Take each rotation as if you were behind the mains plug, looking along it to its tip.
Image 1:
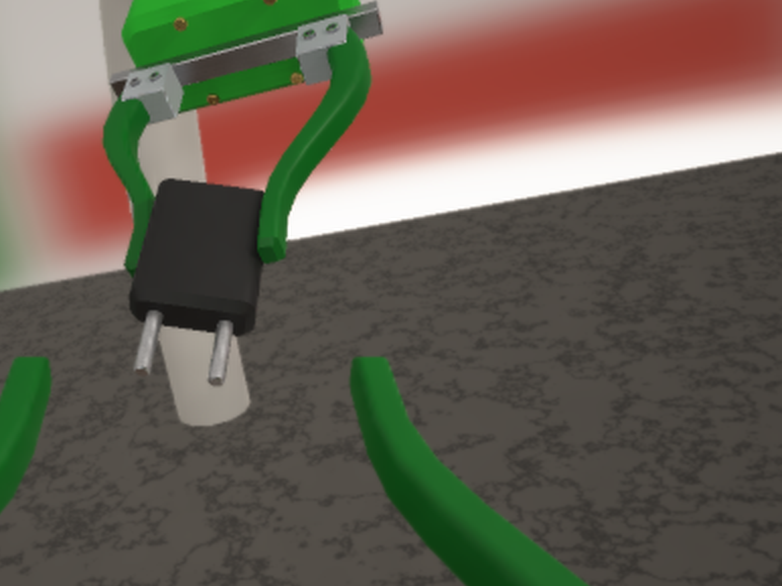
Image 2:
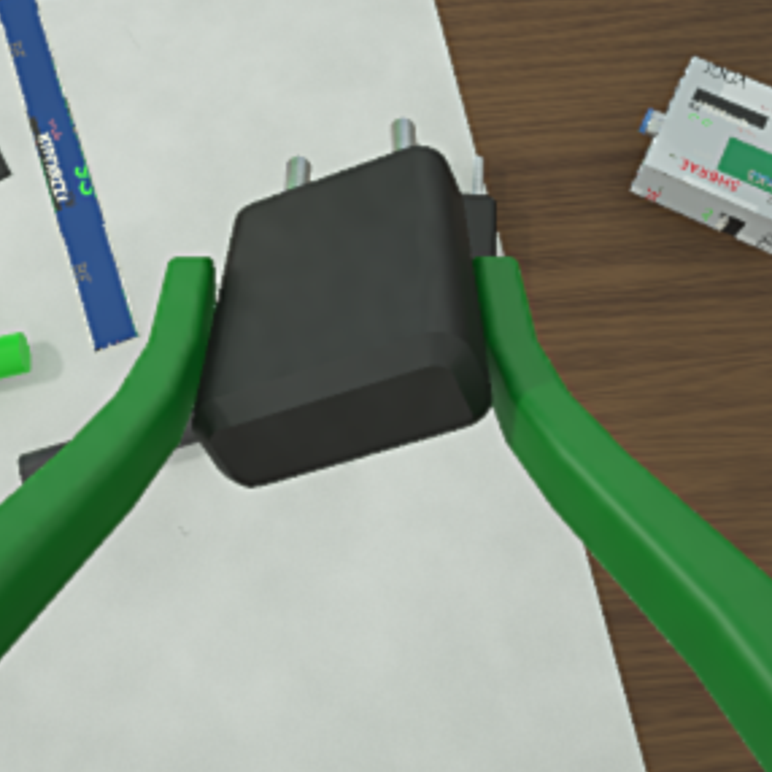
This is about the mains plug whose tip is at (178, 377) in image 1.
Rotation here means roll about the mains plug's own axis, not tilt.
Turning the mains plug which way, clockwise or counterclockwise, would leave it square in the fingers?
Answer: clockwise
